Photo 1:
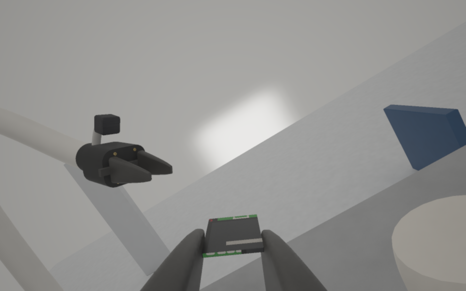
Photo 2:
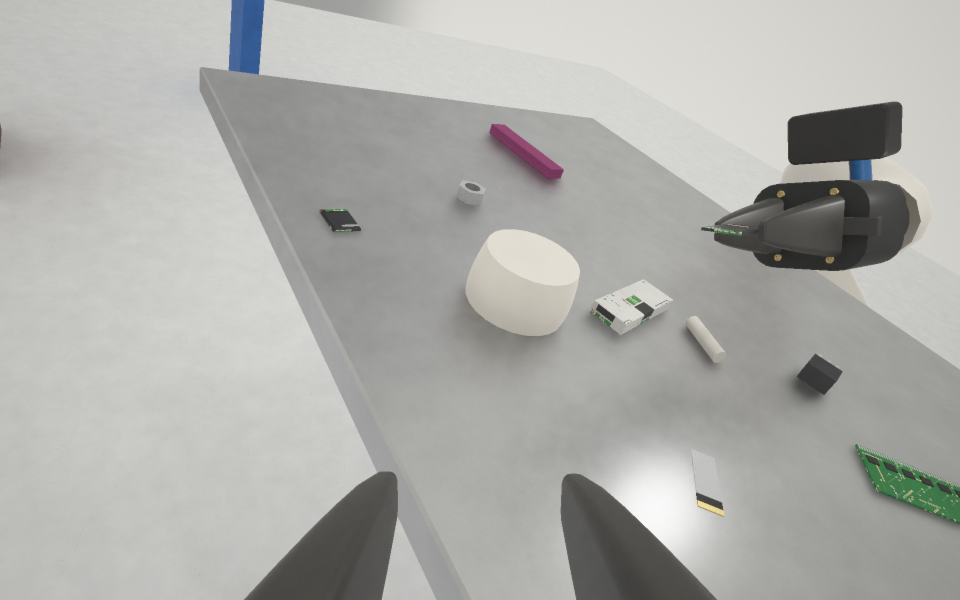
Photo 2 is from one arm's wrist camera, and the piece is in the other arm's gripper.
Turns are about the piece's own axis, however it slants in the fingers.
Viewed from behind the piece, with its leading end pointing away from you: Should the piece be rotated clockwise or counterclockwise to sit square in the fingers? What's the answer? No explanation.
clockwise
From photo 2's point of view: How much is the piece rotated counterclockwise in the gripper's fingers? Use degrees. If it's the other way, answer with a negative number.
-7
